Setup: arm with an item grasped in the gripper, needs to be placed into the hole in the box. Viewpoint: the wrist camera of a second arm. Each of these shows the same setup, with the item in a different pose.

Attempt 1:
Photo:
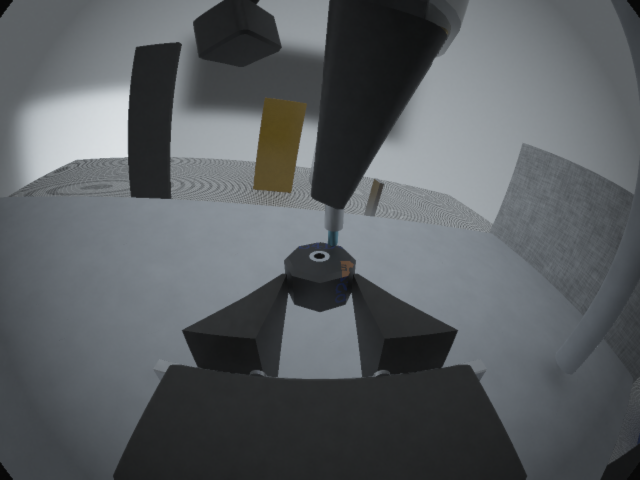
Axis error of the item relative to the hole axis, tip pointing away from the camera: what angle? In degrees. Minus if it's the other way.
4.2
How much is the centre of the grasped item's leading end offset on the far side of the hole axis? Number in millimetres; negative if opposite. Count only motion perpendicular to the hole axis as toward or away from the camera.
10
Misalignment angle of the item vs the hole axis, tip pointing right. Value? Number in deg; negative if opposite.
-1.4
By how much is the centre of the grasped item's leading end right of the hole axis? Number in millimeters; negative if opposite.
7
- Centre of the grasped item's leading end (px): [332, 244]

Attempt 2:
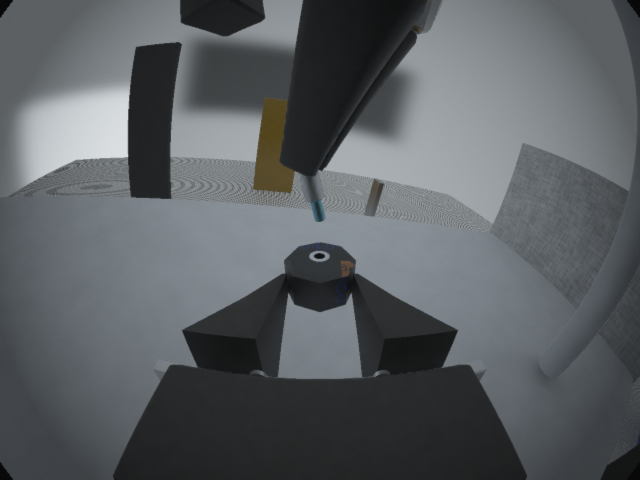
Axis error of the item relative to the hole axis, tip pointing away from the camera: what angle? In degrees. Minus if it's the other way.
-8.3
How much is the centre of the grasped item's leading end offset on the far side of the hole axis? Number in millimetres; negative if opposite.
2
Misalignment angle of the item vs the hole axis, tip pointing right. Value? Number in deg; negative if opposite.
13.8
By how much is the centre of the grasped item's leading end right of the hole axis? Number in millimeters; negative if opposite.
1
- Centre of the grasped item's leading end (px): [320, 220]

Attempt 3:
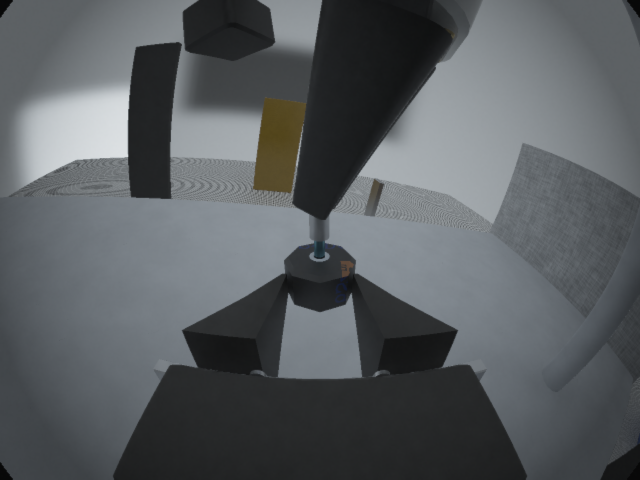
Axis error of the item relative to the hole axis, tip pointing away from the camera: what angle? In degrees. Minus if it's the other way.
0.0
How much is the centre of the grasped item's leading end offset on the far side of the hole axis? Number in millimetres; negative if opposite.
0
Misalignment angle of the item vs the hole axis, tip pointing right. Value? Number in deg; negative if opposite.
0.0
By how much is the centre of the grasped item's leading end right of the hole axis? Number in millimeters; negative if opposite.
0
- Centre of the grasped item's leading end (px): [319, 255]

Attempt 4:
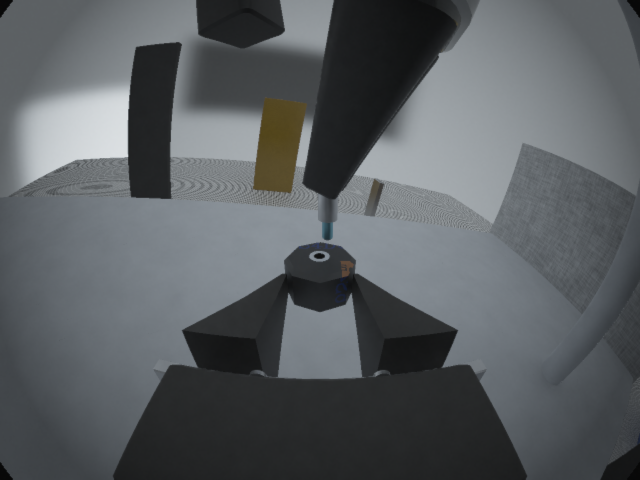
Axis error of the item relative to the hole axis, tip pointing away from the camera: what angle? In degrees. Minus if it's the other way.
0.0
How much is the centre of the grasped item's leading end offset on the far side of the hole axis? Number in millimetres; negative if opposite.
5
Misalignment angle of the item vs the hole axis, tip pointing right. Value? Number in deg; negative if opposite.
0.0
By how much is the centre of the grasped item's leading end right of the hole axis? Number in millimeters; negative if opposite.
4
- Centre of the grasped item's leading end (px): [327, 238]

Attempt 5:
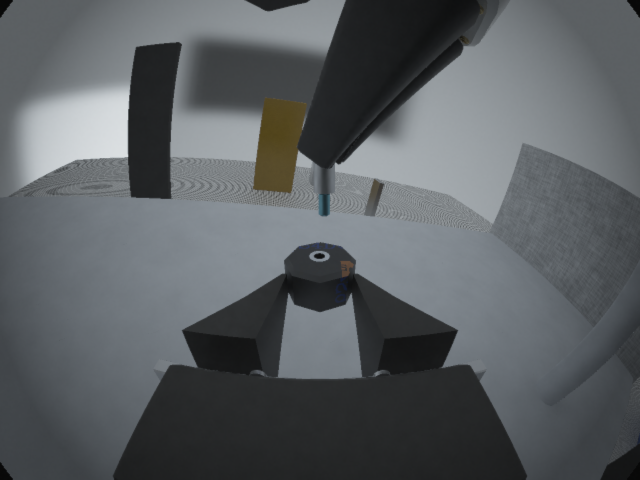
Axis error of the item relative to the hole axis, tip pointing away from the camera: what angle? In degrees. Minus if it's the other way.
-7.6
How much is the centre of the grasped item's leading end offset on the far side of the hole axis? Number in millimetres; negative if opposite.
-1
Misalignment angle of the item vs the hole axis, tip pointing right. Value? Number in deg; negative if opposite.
0.4
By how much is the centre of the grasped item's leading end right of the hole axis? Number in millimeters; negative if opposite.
2
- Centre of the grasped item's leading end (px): [324, 215]

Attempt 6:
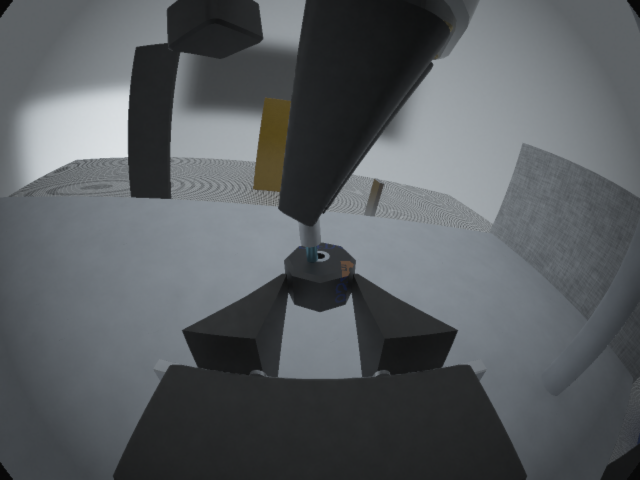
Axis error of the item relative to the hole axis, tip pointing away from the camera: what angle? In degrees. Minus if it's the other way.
2.6
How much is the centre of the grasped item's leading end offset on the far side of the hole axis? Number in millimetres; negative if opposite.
-5
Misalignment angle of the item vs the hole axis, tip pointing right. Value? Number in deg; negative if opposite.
3.5
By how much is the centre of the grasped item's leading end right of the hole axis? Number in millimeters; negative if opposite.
-3
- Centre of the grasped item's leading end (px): [312, 260]

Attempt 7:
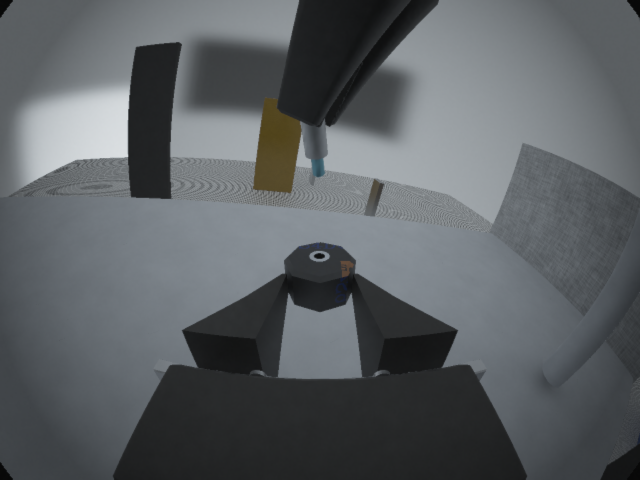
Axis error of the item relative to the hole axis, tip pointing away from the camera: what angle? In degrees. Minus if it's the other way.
21.1
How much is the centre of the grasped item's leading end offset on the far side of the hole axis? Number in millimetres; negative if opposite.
2
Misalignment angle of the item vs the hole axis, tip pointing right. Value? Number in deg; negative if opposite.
5.4
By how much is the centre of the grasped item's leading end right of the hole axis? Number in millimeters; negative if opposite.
0
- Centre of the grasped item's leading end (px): [319, 174]

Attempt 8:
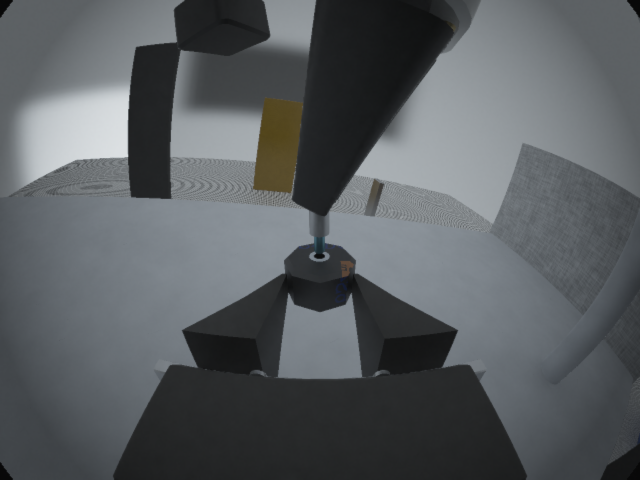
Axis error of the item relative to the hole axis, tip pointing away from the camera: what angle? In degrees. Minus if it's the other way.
-0.1
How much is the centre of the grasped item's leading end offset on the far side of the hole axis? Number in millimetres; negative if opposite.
0
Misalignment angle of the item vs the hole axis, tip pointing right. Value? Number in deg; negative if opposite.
0.0
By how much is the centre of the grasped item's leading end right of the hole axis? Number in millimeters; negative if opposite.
0
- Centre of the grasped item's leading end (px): [319, 252]
